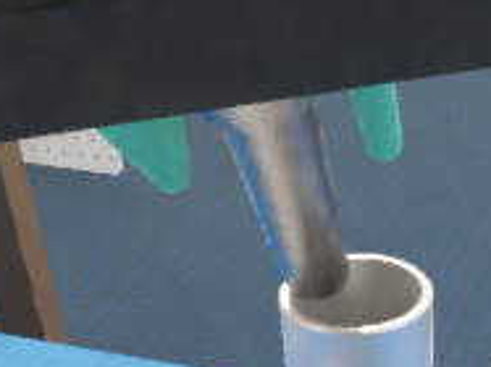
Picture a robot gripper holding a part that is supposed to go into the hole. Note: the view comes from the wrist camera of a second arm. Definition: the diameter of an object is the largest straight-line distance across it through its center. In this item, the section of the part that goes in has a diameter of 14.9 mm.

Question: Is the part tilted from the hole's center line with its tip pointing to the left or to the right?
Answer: Right

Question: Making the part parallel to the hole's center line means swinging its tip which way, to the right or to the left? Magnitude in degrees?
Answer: Left, 8°

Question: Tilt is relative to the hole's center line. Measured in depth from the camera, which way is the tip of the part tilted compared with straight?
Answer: Away from the camera

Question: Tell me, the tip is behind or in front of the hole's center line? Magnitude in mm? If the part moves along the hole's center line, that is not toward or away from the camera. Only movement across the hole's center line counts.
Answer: Behind, 2.6 mm

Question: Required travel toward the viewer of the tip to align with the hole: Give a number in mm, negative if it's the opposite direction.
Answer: 2.6
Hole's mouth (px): (356, 290)
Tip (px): (317, 273)
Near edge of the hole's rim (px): (359, 327)
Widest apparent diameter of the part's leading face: 67 px
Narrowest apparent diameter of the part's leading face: 52 px
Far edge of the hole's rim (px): (353, 257)
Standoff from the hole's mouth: 2.4 mm
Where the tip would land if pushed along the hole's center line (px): (318, 285)
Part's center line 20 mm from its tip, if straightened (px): (309, 168)
